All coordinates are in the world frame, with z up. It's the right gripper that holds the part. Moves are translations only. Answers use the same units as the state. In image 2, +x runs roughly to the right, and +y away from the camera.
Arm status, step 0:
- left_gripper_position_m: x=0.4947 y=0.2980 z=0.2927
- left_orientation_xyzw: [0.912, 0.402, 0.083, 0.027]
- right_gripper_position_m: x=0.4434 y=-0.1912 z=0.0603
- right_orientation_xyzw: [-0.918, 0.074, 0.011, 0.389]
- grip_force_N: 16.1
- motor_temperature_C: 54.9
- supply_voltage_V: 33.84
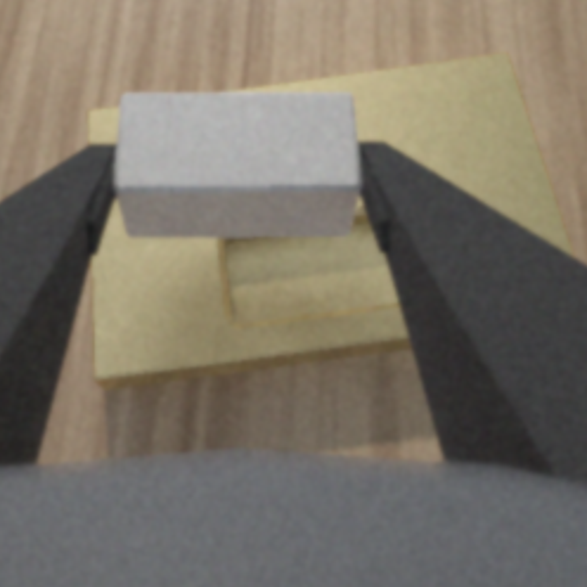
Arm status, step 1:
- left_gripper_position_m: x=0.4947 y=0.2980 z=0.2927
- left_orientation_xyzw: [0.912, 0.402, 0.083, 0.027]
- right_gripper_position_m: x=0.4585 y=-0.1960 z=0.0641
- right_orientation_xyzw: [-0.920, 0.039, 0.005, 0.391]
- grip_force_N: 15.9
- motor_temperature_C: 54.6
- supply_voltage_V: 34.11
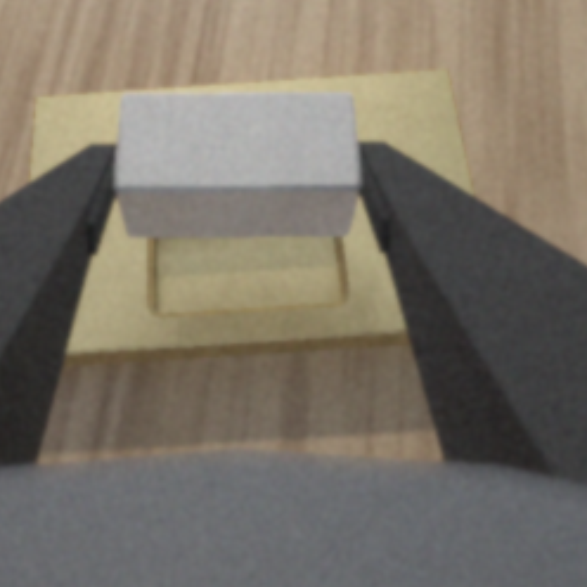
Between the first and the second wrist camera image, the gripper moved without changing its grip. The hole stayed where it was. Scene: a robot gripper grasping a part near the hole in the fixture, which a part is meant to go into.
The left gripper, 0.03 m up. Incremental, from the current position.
x=0.0000 y=0.0000 z=0.0300
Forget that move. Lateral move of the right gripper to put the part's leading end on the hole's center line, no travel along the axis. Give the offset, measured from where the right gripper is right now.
x=0.0001 y=0.0005 z=0.0000
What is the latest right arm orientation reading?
[-0.920, 0.039, 0.005, 0.391]
